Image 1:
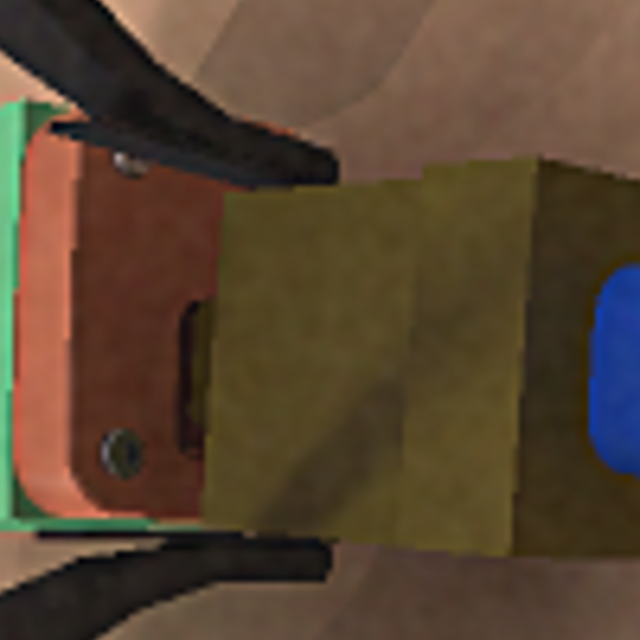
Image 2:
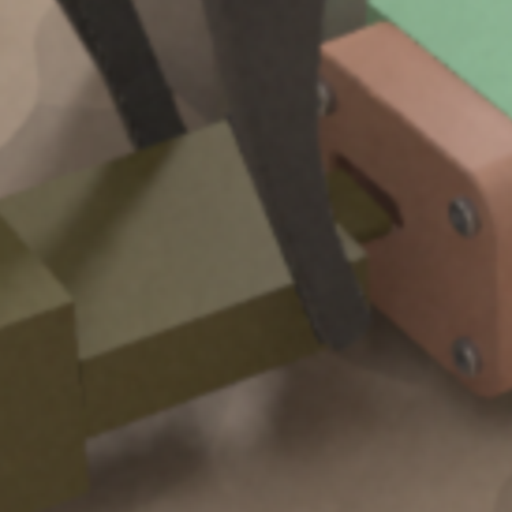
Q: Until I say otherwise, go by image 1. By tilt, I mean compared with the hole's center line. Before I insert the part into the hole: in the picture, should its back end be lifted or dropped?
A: Lifted

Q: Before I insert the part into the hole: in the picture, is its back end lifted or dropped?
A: Dropped

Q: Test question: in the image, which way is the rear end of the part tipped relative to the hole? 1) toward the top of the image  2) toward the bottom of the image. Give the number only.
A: 2

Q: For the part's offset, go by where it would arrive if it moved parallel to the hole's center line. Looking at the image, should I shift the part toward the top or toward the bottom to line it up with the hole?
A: Shift it toward the bottom of the image.

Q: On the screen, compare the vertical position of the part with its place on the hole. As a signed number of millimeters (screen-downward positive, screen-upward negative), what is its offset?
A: -2 mm

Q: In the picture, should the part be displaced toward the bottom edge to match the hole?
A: Yes
